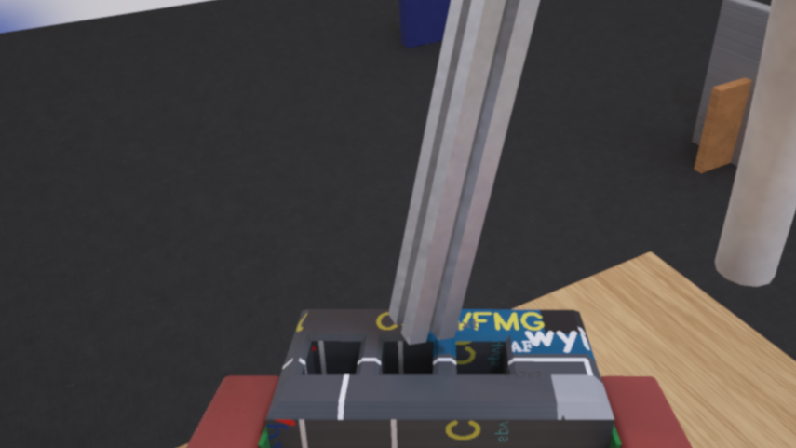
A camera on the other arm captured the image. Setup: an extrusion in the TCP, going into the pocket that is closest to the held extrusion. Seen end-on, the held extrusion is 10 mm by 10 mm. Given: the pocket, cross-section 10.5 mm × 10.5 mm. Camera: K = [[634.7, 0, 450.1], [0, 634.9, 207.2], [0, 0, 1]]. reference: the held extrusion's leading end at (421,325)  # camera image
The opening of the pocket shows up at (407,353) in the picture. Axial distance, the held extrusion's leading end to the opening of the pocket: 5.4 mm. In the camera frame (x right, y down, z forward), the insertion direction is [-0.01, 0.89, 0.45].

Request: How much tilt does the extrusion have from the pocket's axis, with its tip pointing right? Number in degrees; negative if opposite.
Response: -11.3
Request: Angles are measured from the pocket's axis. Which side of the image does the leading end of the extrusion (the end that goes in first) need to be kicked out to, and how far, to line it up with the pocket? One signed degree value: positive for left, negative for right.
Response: -11.3°
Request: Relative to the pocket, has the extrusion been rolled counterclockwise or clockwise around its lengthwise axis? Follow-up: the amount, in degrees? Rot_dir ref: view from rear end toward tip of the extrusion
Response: 27.5° counterclockwise
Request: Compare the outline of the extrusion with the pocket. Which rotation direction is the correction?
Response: Clockwise
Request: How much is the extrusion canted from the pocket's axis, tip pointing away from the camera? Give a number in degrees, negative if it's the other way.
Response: -1.5
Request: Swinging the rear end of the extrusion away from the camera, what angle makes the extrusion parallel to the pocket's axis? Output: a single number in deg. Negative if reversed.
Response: -1.5
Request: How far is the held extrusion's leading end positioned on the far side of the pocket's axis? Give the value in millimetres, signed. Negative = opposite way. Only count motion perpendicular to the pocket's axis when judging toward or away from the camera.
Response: 1.8
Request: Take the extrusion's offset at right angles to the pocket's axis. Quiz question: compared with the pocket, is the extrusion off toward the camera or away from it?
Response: Away from it
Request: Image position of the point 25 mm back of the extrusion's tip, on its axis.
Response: (446,215)
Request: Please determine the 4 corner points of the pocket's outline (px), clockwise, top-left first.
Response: (383,337), (433,337), (433,371), (379,371)
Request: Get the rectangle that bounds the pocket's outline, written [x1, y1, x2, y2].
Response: [379, 337, 433, 371]
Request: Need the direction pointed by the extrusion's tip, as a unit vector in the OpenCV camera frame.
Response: [-0.20, 0.89, 0.40]
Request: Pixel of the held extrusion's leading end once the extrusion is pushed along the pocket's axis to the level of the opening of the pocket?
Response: (421,347)
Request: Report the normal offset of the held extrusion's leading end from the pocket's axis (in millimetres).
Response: 3.4
